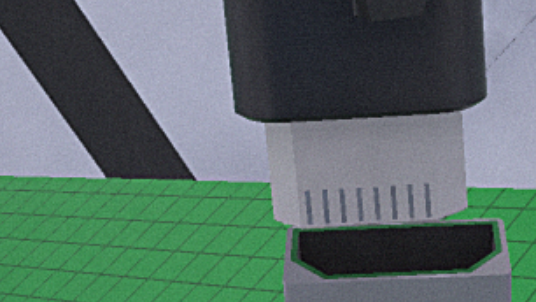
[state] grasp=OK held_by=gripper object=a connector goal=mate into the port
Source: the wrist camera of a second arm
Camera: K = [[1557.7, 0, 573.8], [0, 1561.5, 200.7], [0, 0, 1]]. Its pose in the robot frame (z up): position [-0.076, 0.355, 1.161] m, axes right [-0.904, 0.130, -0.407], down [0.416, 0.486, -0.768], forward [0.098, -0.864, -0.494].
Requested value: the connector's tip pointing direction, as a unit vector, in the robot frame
[0.39, 0.21, -0.90]
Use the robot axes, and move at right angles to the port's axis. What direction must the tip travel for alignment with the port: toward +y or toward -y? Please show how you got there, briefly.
Move to the right ≈ 2.4 mm, along [-0.90, 0.00, -0.43]
Move further from the camera ≈ -2.0 mm, along [0.00, -1.00, 0.00]
y: 2.4 × 0.0 + -2.0 × -1.0 = 2.0 mm
=> +y
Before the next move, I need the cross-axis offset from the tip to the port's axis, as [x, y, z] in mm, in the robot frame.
[-2.1, 2.0, -1.0]
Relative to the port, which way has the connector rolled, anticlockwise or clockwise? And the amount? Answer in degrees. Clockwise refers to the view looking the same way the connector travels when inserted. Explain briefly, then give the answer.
Across its tip, its midline runs from [275, 219] to [467, 207]
Matched to the port, that would run from [274, 219] to [467, 206]
So it's rolled about 2° clockwise
=> clockwise, 2 degrees
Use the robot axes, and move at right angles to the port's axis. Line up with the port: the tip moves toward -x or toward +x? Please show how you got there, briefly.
Move to the right ≈ 2.4 mm, along [-0.90, 0.00, -0.43]
Move further from the camera ≈ -2.0 mm, along [0.00, -1.00, 0.00]
x: 2.4 × -0.9 + -2.0 × 0.0 = -2.2 mm
=> -x
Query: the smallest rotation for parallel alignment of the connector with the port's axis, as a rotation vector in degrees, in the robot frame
[-11, -2, -5]
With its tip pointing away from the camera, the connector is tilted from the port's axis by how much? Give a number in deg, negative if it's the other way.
-12
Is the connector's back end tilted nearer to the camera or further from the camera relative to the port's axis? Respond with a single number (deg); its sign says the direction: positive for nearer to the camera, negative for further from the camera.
-12
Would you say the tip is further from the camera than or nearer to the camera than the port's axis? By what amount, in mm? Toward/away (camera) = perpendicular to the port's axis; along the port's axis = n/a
further, 2.0 mm
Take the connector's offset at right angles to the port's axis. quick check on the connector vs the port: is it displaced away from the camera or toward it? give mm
away from the camera, 2.0 mm
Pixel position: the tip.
[371, 213]
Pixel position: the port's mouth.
[397, 249]
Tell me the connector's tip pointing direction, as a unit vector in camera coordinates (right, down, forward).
[0.04, 0.95, 0.30]
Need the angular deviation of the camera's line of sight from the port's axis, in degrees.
59 degrees
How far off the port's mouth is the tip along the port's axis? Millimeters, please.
3.3 mm
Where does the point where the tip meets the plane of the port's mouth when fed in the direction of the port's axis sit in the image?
[373, 240]
